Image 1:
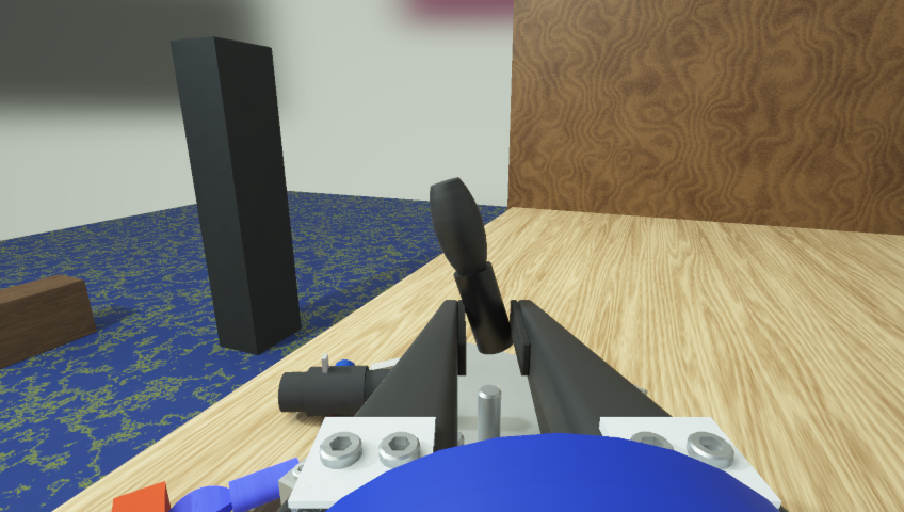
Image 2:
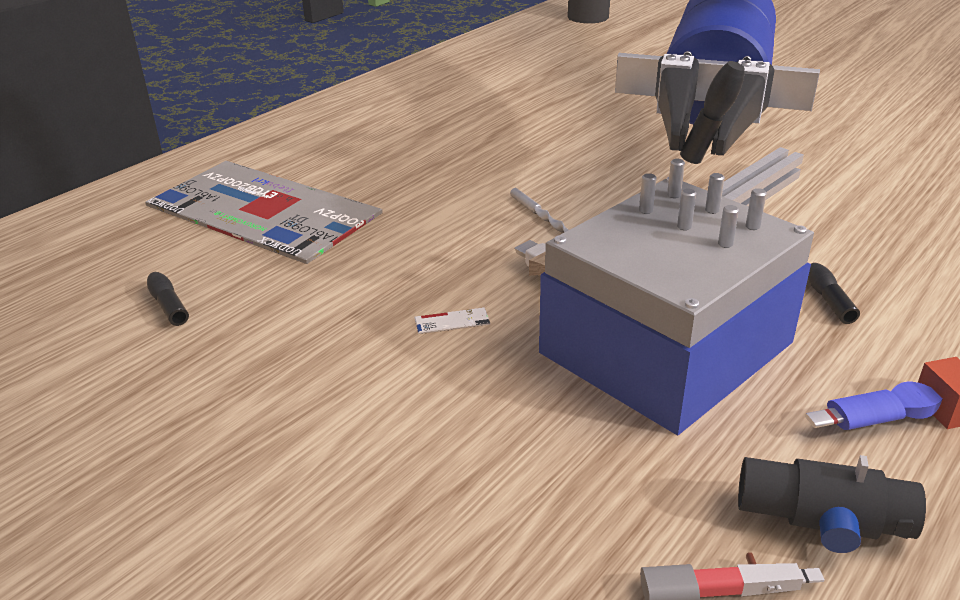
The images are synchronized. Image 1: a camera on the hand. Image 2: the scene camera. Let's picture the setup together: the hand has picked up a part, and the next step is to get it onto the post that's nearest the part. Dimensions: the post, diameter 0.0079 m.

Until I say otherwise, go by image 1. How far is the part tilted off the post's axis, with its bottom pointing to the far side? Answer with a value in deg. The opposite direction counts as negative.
-1
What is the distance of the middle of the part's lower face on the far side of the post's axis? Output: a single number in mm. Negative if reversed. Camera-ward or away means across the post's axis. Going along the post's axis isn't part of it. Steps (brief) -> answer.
Image 1: bottom at (496, 344), post at (489, 389)
Image 2: bottom at (690, 157), post at (689, 191)
Let g be the gap along the axis, d the offset away from image 1's camera, and s the offset to the right in image 1
s ≈ 1.8 mm
In image 1 it looks 13.7 mm out along the axis: 0.84 g + 0.55 d = 13.7
In image 2 it looks 17.4 mm out along the axis: 0.89 g - 0.45 d + 0.06 s = 17.4
Solving: g = 18.1 mm, d = -2.7 mm
Answer: -2.7
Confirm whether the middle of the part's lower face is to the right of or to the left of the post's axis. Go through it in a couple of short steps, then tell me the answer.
Bottom at (496, 344), post at (489, 389)
Gap along the axis ≈ 18.1 mm
Pushed straight on, it lands at (495, 394)
Its miss has a component of 5.6 px right
Scale that way ≈ 3.04 px/mm
Offset = 5.6 / 3.04 = 1.8 mm
Answer: right
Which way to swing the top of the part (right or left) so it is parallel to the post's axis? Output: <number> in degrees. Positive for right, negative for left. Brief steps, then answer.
Bottom at (496, 344)
50 mm back along its center line: (448, 194)
If it were straight, that would be at (500, 187)
The difference has a component of 52.1 px left
At about 3.47 px/mm, that's 52.1 / 3.47 = 15.0 mm
Its top leans asin(15.0 / 50) = 17° that way, so its bottom points right
Answer: 17
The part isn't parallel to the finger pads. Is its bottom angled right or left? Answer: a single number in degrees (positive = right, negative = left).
17
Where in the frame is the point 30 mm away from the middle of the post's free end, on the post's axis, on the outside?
(491, 306)
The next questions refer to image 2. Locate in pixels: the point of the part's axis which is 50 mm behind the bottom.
(732, 72)
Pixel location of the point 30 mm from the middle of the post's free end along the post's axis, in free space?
(695, 138)
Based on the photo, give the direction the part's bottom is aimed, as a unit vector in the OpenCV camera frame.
[-0.26, 0.72, 0.64]
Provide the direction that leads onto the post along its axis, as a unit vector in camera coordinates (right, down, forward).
[0.02, 0.82, 0.57]
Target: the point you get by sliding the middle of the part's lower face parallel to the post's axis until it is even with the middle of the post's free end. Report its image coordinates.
(686, 188)
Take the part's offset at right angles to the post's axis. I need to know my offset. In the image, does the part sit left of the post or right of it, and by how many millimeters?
Left of it, 1.5 mm
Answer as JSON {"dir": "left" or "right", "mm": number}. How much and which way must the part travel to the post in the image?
{"dir": "right", "mm": 1.5}
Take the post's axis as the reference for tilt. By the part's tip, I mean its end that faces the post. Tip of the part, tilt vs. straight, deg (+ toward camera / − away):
-3°
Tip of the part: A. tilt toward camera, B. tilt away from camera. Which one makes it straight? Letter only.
A
